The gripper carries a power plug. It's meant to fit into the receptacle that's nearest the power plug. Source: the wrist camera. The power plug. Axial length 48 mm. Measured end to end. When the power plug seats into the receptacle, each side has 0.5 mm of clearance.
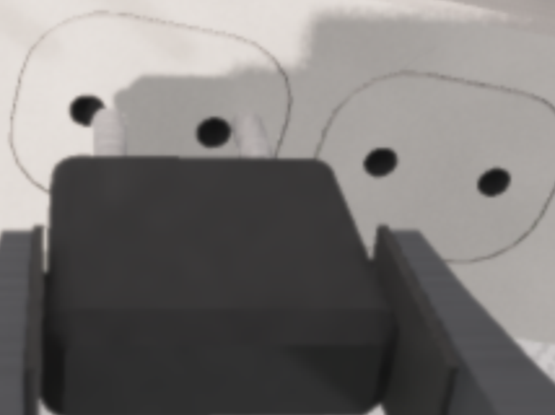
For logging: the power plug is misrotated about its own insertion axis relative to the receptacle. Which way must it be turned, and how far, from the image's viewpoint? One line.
clockwise 10 degrees
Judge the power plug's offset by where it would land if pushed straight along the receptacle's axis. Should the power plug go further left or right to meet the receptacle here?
left
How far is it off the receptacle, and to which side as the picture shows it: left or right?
4 mm to the right
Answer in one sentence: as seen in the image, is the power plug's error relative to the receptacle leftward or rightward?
Its error is rightward.
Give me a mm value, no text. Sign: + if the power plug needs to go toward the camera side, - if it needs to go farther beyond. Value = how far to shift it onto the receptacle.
-4
